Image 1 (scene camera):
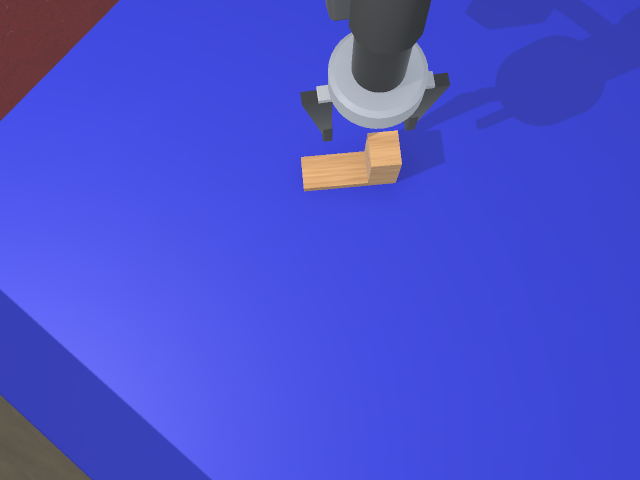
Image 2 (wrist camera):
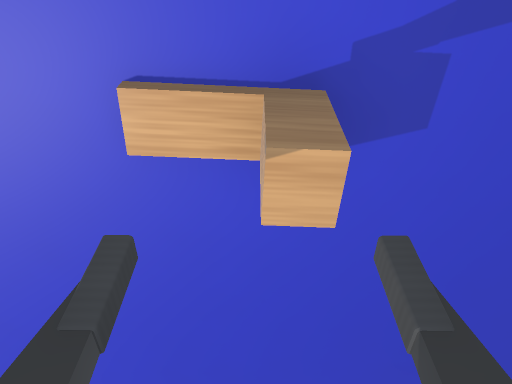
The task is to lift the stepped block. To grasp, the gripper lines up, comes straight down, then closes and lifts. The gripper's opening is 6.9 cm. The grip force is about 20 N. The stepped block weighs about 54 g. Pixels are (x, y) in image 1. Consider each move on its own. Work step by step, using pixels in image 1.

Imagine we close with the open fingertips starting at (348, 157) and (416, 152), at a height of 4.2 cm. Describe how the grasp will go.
Way in: clear.
The fingers overlap it by 2.0 cm from their tips.
Width at the pads: 2.9 cm
Once gripped, the pads press on it head-on.
Weight: about 54 g
Center of mass: (369, 162), 1.2 cm horizontally from the middle of where it's gripped
The pads can hold that.
Answer: It's held firmly, and lifts cleanly.

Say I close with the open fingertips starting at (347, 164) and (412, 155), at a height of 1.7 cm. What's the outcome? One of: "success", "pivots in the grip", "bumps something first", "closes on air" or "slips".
Way in: clear.
The fingers overlap it by 4.5 cm from their tips.
Width at the pads: 3.0 cm
Once gripped, the pads press on it head-on.
Weight: about 54 g
Center of mass: (369, 162), 1.4 cm horizontally from the middle of where it's gripped
The pads can hold that.
Answer: success

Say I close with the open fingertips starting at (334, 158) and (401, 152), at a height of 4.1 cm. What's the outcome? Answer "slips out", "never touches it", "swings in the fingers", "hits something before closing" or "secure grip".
Way in: clear.
The fingers overlap it by 2.1 cm from their tips.
Width at the pads: 3.0 cm
Once gripped, the pads press on it head-on.
Weight: about 54 g
Center of mass: (369, 162), 1.2 cm horizontally from the middle of where it's gripped
The pads can hold that.
Answer: secure grip
